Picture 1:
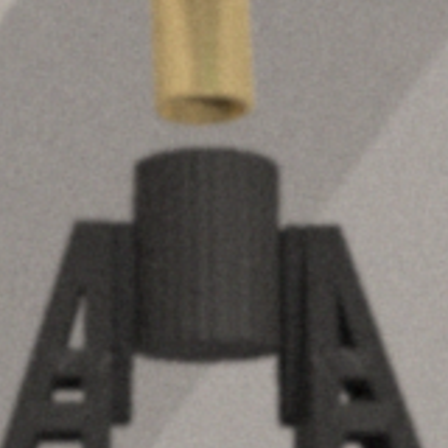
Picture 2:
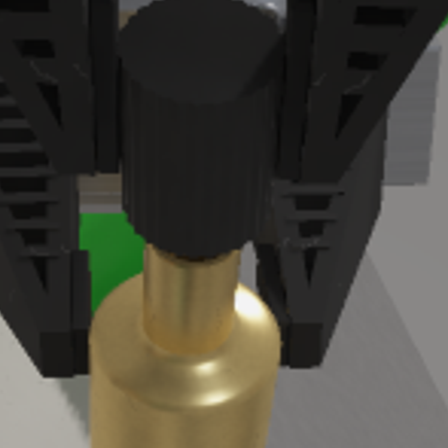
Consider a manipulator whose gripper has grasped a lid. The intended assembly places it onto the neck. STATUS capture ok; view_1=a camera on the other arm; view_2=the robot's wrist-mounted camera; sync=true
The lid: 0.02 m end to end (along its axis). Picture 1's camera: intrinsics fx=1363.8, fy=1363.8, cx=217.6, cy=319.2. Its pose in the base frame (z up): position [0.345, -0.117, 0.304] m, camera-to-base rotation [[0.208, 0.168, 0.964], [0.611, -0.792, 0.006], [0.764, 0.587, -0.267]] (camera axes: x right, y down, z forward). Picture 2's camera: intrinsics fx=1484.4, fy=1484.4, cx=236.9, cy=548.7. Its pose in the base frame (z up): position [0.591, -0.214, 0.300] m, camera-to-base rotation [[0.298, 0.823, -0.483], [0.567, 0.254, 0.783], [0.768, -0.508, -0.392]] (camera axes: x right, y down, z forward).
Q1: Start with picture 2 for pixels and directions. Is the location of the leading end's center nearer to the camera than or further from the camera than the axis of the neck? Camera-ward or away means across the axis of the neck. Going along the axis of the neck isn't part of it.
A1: nearer

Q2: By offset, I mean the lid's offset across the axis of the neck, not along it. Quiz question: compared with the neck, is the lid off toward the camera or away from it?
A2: Toward it

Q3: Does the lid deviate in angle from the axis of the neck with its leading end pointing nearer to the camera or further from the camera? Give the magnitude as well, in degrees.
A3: 0°

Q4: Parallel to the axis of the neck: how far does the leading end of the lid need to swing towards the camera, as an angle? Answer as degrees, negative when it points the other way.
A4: 0

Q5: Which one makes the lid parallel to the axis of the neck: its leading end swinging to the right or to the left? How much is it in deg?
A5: 2° left
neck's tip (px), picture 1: (204, 110)
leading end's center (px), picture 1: (205, 169)
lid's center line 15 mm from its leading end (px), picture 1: (206, 305)
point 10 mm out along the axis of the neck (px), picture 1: (208, 199)
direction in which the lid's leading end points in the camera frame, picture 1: [-0.01, -0.98, 0.19]
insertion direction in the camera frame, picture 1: [-0.05, -0.98, 0.18]
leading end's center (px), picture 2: (197, 202)
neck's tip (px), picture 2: (194, 231)
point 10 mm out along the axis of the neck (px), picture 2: (199, 163)
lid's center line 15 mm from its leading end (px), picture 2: (200, 89)
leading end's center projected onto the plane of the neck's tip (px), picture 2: (194, 242)
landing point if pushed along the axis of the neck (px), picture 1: (203, 115)

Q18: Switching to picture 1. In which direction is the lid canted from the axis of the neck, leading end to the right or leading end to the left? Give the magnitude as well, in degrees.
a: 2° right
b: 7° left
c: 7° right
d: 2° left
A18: a
